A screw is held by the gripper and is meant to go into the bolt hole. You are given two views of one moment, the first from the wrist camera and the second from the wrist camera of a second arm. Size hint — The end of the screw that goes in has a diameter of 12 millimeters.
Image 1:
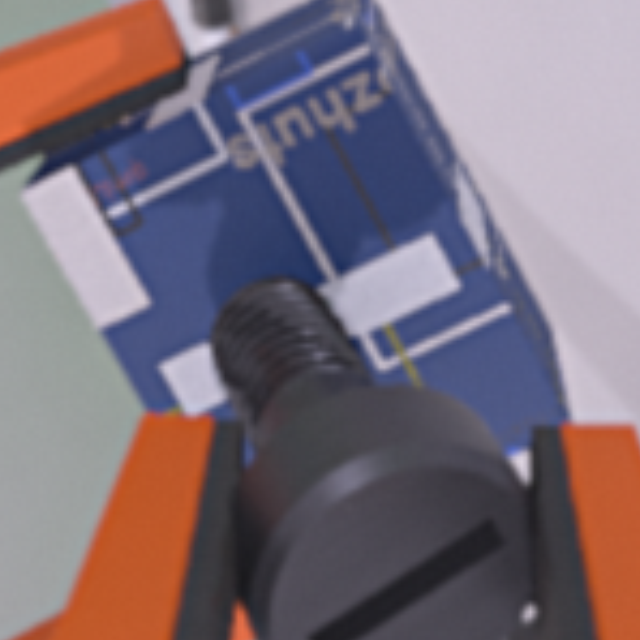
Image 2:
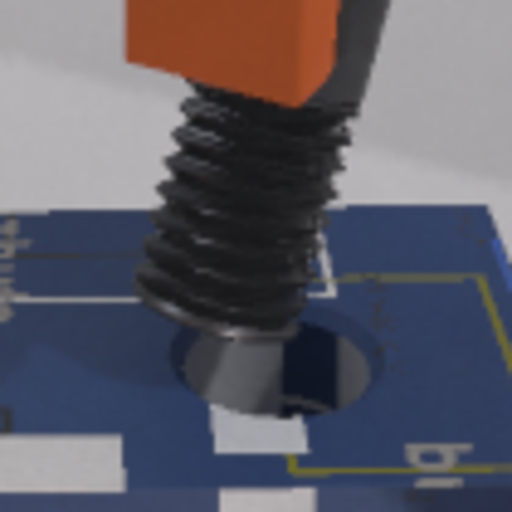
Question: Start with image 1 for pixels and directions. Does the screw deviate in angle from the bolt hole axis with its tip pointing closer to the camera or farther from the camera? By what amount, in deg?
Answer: closer, 5°
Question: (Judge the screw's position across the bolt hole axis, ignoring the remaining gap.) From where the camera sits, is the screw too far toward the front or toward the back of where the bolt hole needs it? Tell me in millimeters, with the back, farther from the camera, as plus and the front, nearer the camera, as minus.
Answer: -3.8 mm
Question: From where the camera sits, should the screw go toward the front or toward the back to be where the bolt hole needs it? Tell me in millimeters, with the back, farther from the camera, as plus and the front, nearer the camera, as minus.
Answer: +3.8 mm
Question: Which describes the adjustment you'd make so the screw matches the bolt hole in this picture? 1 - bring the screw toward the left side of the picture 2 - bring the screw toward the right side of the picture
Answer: 2
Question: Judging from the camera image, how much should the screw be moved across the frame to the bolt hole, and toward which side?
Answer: 1.9 mm toward the right
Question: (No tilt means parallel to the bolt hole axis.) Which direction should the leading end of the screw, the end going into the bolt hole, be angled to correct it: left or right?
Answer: right
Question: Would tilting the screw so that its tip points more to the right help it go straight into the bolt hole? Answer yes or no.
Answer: yes
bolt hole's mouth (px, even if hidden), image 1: [286, 359]
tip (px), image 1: [269, 331]
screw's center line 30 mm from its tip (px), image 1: [376, 532]
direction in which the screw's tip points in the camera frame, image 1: [-0.29, -0.30, 0.91]
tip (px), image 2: [213, 312]
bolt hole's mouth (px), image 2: [276, 355]
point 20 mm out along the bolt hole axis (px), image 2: [280, 84]
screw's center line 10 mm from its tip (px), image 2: [252, 170]
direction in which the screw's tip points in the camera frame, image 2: [-0.25, 0.96, 0.09]
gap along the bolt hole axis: 3.0 mm
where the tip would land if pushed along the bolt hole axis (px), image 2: [213, 351]
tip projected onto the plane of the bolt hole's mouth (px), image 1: [272, 317]
